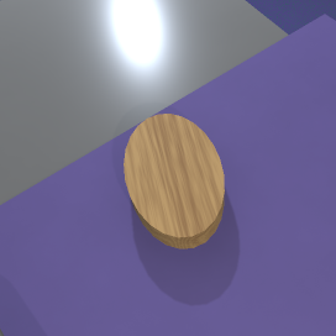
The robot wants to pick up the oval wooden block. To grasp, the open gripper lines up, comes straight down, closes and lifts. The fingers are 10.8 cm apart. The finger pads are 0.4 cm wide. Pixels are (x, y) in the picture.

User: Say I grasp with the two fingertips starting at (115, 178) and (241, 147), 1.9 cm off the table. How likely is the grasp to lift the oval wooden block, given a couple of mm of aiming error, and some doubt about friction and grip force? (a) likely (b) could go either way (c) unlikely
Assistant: b
